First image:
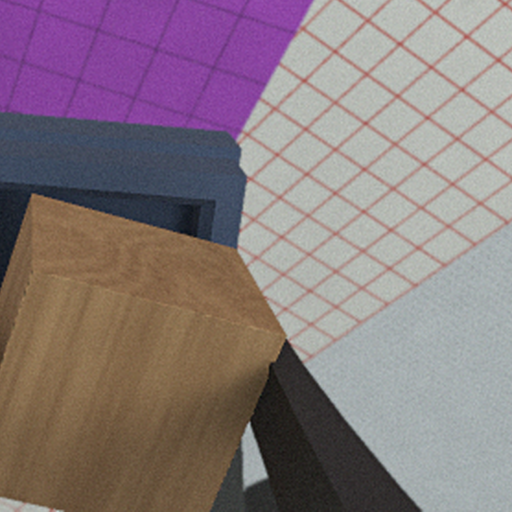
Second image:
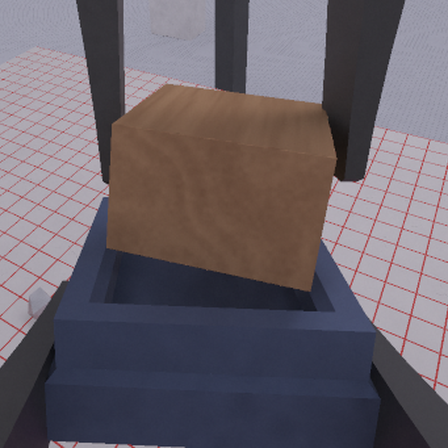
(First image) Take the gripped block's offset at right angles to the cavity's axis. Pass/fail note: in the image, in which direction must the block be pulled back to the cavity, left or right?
Left
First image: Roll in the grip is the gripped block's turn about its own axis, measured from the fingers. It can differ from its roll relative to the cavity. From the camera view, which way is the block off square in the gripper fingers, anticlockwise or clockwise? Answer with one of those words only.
clockwise
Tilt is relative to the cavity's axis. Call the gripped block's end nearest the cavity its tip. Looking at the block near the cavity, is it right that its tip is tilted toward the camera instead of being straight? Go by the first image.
Yes
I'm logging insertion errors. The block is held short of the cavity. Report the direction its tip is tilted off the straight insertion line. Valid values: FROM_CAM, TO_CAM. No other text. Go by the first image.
TO_CAM
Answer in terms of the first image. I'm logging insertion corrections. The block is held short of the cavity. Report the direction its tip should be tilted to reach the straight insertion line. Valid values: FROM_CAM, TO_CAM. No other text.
FROM_CAM
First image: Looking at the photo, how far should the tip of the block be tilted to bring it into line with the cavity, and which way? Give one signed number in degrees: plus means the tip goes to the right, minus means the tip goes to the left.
3°
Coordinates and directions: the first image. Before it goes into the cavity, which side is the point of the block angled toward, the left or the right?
It's angled toward the left.
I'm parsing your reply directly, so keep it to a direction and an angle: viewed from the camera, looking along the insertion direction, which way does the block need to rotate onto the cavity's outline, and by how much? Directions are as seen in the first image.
counterclockwise 12°
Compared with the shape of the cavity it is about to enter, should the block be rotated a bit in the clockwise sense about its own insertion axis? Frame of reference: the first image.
No
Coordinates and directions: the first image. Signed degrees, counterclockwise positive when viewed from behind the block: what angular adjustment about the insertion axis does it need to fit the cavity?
+12
